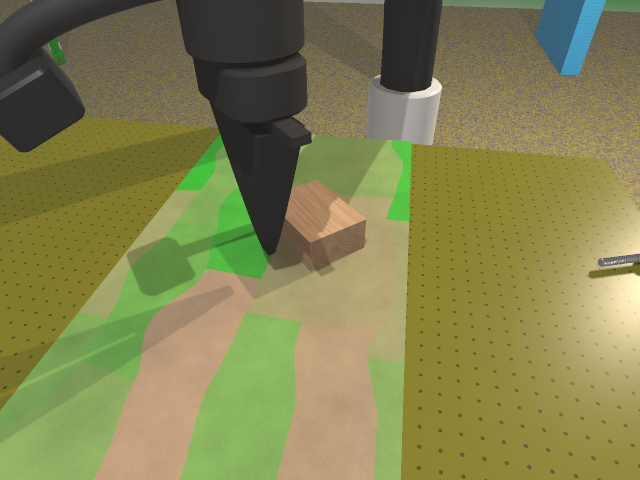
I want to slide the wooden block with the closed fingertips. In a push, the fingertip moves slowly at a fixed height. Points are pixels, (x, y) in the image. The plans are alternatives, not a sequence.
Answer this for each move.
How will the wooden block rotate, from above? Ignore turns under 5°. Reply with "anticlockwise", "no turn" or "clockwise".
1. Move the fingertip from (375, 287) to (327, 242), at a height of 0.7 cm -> no turn
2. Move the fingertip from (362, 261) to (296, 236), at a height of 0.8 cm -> clockwise
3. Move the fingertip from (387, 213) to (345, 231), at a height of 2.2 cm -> clockwise
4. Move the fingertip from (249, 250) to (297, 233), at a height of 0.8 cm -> no turn
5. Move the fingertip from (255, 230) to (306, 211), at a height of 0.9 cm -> clockwise
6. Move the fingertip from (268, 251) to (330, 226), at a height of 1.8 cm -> anticlockwise
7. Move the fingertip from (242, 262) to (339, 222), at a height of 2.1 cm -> anticlockwise
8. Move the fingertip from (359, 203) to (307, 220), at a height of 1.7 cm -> no turn
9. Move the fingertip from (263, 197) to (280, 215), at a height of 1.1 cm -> anticlockwise
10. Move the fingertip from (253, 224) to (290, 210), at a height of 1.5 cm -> clockwise
